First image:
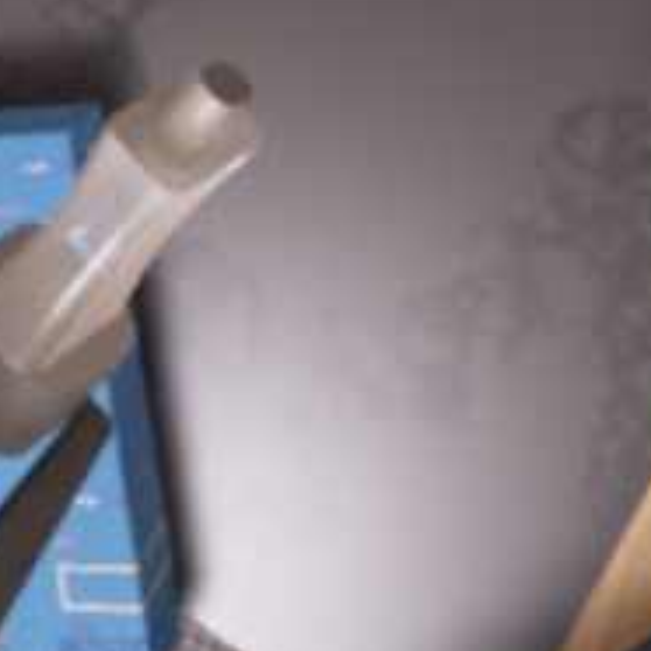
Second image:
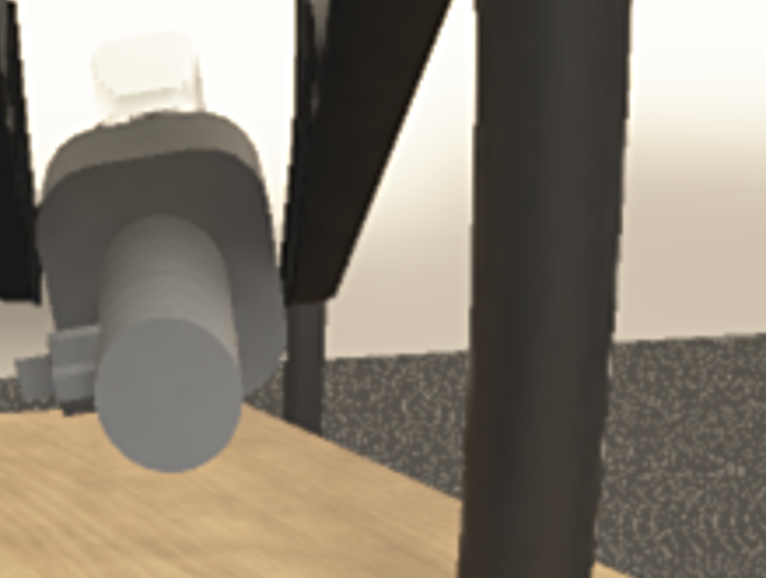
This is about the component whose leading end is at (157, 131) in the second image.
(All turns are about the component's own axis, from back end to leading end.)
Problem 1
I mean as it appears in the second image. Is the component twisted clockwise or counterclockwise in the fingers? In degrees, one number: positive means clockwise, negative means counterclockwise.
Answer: -9
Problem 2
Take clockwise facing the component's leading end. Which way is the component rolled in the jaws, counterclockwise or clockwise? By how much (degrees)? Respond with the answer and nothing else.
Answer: 9° clockwise
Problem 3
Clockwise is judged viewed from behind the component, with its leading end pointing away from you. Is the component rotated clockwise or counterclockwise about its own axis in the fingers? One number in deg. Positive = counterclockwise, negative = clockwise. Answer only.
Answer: +9
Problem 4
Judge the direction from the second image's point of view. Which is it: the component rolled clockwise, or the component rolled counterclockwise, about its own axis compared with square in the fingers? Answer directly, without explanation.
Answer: counterclockwise
